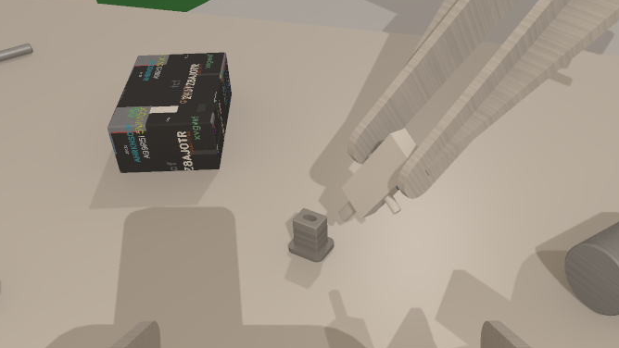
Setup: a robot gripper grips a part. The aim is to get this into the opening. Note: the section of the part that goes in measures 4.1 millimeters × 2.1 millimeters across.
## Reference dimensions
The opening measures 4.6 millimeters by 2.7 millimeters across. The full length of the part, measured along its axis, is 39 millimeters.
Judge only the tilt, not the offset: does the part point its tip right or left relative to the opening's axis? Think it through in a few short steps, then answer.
Tip at (342, 216)
30 mm back along its center line: (391, 166)
If it were straight, that would be at (341, 135)
The difference has a component of 47.6 px right
At about 3.58 px/mm, that's 47.6 / 3.58 = 13.3 mm
Its back end leans asin(13.3 / 30) = 26° that way, so its tip points left
=> Left

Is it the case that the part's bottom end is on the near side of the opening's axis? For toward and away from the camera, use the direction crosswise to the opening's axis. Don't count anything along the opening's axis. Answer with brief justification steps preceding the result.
Tip at (342, 216), opening at (309, 217)
Gap along the axis ≈ 2.9 mm
Pushed straight in, it lands at (342, 223)
Its miss has a component of 7.0 px to the near side
Scale that way ≈ 2.04 px/mm
Offset = 7.0 / 2.04 = 3.4 mm
=> Yes

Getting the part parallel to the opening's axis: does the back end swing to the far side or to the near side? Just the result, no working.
Far side

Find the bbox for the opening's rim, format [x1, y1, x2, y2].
[302, 213, 316, 221]

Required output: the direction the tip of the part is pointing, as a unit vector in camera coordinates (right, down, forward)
[-0.42, 0.45, 0.78]

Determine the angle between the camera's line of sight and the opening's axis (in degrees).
50°

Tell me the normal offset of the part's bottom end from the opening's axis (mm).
11.0 mm
